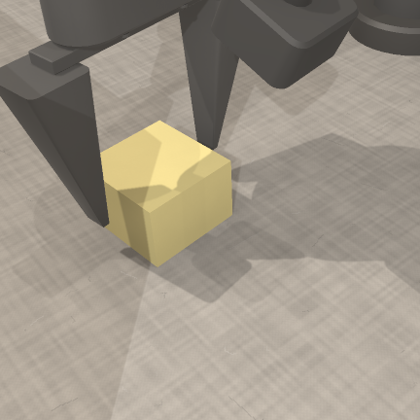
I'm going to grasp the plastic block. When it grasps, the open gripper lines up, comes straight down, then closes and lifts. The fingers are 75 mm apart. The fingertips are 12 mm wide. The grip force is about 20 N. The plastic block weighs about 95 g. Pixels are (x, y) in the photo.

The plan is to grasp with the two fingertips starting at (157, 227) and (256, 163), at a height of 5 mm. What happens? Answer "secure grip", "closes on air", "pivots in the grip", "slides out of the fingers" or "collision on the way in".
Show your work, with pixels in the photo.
Way in: a finger hits the plastic block at (156, 186).
Answer: collision on the way in
